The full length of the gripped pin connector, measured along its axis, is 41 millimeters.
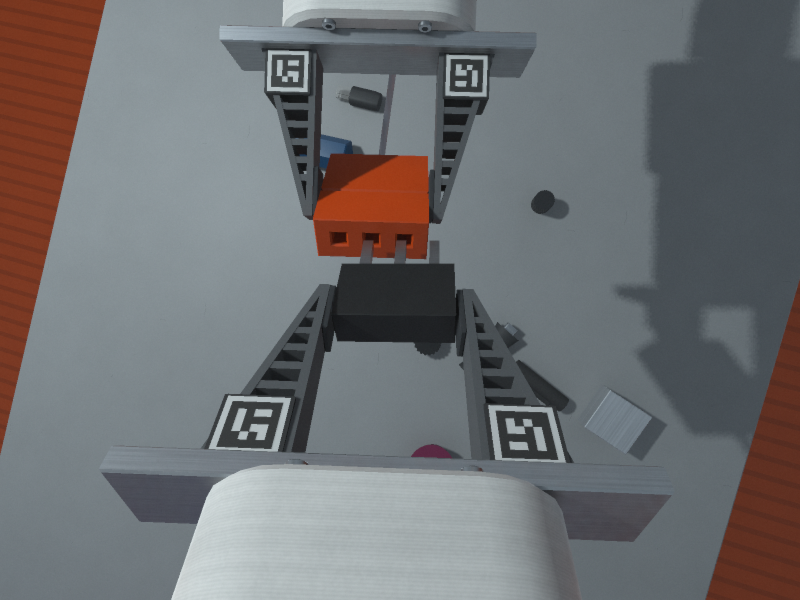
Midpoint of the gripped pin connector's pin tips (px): [401, 244]
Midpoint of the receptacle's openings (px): [371, 240]
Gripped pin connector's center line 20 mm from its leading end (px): [398, 282]
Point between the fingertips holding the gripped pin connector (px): [396, 299]
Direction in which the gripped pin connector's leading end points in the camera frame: [0.06, -0.70, 0.71]
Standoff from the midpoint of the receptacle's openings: 3 mm
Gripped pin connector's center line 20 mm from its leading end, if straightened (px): [399, 282]
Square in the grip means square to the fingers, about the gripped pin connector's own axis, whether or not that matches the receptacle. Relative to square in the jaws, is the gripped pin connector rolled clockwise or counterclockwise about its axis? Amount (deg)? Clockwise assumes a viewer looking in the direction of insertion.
4 deg counterclockwise
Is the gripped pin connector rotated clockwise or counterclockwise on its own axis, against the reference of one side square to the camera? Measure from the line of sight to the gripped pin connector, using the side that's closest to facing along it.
Counterclockwise
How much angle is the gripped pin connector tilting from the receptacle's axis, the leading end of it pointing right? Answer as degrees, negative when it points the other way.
1
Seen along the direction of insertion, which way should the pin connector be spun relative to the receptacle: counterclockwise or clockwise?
It should be spun clockwise.
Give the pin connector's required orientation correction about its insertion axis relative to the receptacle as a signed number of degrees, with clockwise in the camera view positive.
4°
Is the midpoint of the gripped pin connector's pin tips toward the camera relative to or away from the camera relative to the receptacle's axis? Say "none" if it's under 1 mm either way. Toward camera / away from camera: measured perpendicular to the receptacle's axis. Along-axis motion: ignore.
Toward
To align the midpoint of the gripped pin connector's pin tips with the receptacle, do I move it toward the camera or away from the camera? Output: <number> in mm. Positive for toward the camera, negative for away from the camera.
-1
